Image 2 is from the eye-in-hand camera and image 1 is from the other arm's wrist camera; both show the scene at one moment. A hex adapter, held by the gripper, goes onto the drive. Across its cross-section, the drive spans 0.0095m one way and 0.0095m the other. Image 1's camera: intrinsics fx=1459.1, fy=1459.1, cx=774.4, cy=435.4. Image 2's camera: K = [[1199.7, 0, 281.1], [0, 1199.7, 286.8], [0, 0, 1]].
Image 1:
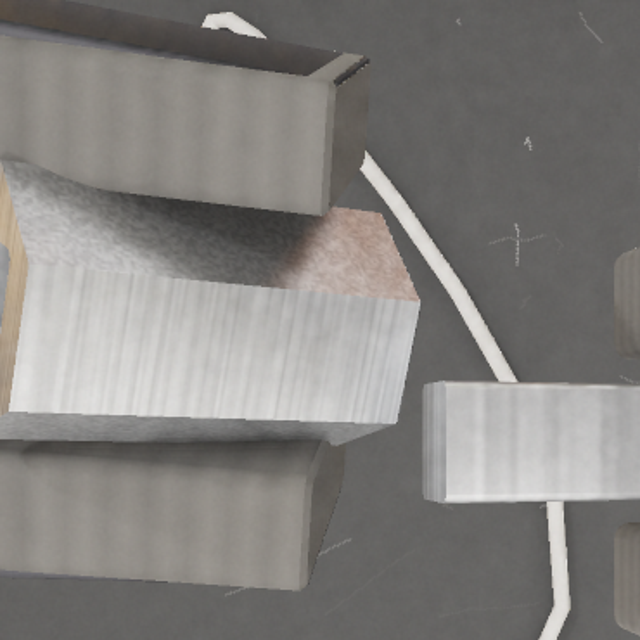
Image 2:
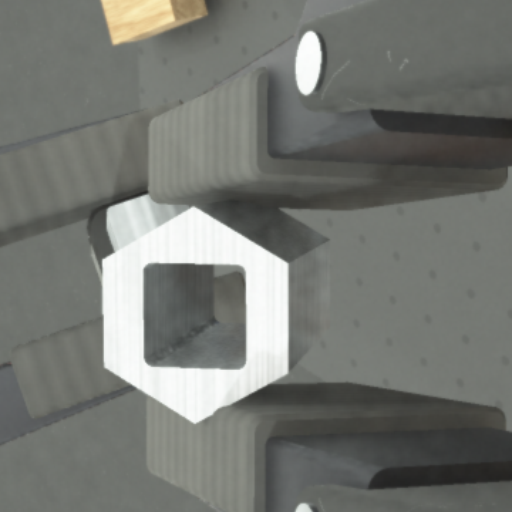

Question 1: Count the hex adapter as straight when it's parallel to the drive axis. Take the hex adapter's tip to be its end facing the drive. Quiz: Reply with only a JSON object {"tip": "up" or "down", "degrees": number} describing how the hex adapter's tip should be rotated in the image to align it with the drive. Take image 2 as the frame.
{"tip": "down", "degrees": 8}
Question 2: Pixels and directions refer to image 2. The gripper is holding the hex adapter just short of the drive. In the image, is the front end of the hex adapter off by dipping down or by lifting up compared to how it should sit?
up
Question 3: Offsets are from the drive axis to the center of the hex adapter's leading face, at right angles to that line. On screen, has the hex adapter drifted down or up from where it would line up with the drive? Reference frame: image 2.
Down
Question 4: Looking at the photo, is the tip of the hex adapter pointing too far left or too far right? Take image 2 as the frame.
It's pointing too far right.
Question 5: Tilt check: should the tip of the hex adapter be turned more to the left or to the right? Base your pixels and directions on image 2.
left
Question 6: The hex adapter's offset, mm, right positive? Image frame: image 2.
11.4 mm
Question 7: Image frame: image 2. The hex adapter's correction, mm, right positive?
-11.4 mm
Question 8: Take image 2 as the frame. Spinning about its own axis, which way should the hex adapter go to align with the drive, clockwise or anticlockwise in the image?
It should go anticlockwise.
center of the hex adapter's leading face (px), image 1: (361, 332)
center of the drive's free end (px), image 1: (434, 441)
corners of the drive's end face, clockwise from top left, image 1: (423, 384), (445, 380), (445, 503), (423, 498)
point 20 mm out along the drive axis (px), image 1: (163, 442)
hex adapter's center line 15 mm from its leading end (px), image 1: (183, 318)
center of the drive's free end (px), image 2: (156, 233)
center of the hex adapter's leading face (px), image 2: (255, 281)
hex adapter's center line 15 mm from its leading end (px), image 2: (227, 297)
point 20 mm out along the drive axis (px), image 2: (164, 221)
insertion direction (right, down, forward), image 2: [-0.15, 0.02, 0.99]
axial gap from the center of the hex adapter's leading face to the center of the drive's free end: 4.4 mm
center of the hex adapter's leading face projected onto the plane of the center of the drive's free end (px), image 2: (250, 282)
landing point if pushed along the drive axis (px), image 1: (414, 333)
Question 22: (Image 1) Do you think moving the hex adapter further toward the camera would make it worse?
No
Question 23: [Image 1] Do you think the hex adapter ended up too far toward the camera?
No
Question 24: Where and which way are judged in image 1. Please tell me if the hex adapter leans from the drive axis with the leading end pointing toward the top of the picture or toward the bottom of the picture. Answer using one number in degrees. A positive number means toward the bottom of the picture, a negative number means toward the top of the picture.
2
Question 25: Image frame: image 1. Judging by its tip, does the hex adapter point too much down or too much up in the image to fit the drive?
down
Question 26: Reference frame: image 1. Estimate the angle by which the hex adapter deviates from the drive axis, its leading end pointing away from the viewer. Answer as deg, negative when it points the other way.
20
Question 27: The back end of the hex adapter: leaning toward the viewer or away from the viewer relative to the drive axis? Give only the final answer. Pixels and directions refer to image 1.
toward
